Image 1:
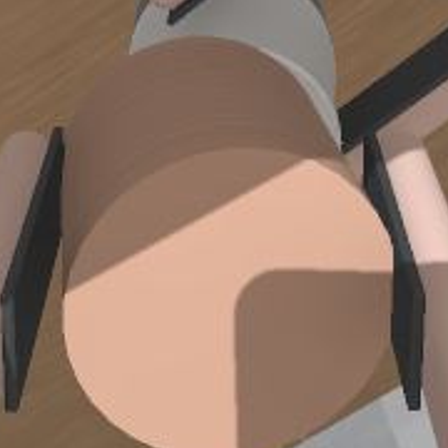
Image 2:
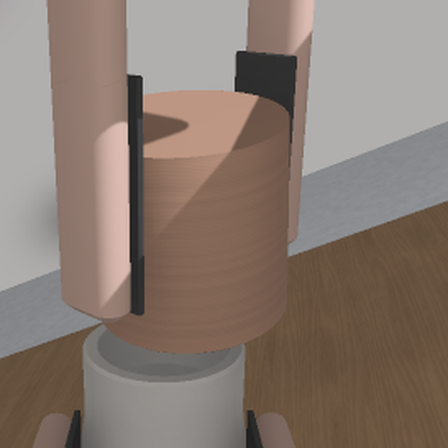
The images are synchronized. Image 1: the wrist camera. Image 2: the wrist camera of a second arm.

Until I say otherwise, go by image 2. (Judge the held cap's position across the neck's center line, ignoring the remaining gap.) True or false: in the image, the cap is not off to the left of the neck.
True
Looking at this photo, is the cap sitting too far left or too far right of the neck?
It's sitting too far right.
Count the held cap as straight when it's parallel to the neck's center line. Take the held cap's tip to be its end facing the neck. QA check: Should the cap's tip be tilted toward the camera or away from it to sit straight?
The tip should be tilted 7° toward the camera.
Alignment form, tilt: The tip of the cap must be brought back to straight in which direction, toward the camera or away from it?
The tip must be brought back 7° toward the camera.
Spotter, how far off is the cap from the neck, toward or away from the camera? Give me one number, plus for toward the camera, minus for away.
-2.4 mm
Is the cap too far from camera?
Yes
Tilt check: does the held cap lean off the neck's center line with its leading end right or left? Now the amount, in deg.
4 deg right
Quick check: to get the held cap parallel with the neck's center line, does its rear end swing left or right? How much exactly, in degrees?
4 deg right
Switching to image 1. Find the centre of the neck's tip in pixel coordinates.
(233, 149)
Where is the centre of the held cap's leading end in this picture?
(194, 161)
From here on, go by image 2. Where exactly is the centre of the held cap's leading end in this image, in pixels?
(192, 299)
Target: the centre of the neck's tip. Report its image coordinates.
(164, 342)
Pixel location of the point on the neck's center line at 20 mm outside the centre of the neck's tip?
(164, 232)
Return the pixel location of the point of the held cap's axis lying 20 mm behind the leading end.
(185, 191)
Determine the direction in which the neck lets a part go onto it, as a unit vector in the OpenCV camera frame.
[-0.01, 0.93, 0.36]
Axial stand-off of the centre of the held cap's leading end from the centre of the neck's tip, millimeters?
7.0 mm
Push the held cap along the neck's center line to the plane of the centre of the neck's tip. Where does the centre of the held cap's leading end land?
(191, 336)
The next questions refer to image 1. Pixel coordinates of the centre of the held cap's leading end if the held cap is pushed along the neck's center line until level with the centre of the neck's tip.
(195, 135)
